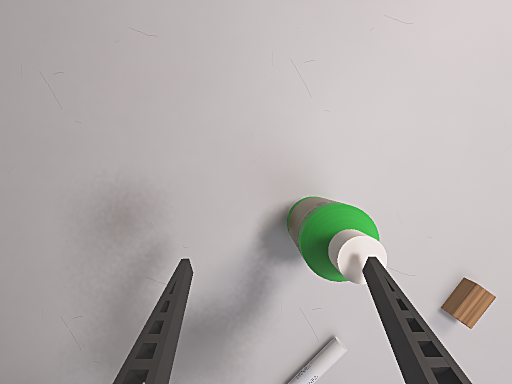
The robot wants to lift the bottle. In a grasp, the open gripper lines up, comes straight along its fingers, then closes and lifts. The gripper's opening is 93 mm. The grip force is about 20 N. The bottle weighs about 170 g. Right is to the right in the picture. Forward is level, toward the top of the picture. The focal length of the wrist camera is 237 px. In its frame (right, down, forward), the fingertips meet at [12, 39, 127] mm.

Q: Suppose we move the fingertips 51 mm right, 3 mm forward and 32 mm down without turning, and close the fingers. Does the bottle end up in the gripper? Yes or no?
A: Yes

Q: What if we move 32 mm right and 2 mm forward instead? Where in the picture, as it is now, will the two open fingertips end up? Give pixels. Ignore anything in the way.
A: [251, 263] and [425, 261]

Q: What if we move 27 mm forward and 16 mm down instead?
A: [198, 211] and [354, 209]

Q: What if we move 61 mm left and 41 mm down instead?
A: [121, 244] and [252, 243]

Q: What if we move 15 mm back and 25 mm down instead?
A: [202, 275] and [346, 273]
